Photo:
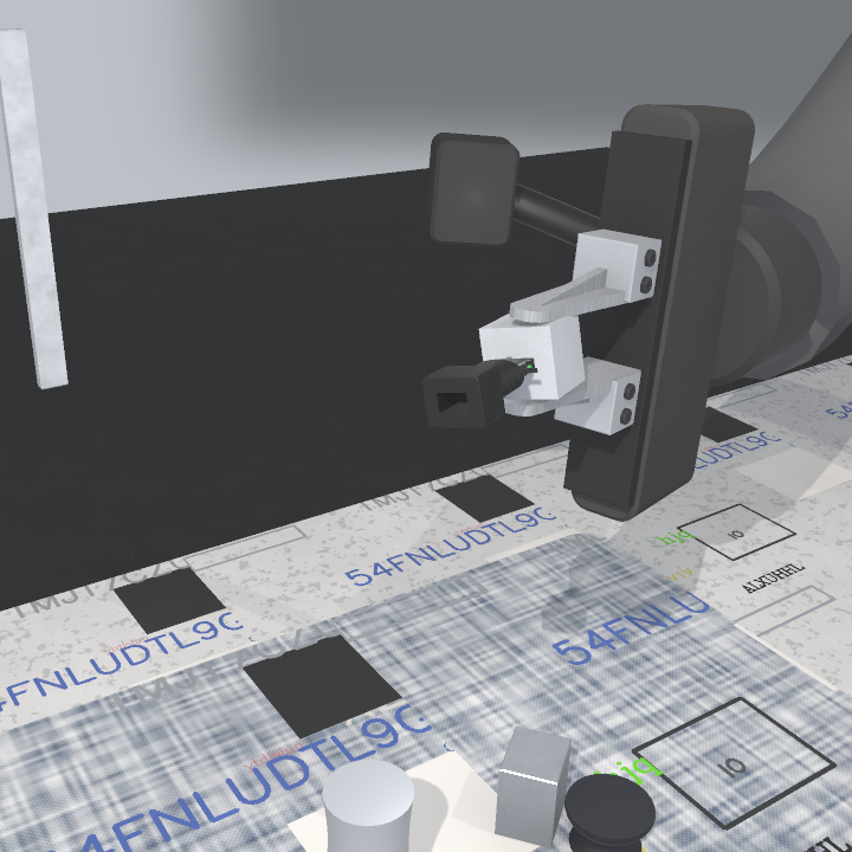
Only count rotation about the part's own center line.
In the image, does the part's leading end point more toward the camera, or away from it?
toward

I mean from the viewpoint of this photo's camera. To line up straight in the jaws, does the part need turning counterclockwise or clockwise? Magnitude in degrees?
13.4 degrees clockwise

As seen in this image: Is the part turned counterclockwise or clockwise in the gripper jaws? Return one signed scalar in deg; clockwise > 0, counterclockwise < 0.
-13.4

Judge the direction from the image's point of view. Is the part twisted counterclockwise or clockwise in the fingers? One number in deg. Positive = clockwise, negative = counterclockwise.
-13.4
